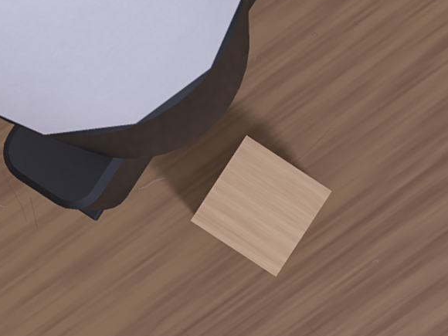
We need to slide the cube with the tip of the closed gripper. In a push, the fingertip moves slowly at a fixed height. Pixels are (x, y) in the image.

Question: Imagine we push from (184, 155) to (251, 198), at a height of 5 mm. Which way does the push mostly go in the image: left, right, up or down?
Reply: right

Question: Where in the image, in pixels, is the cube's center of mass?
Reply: (260, 206)

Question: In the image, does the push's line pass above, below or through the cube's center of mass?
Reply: Through it

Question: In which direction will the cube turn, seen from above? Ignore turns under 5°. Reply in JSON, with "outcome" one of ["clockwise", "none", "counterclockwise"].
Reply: {"outcome": "none"}
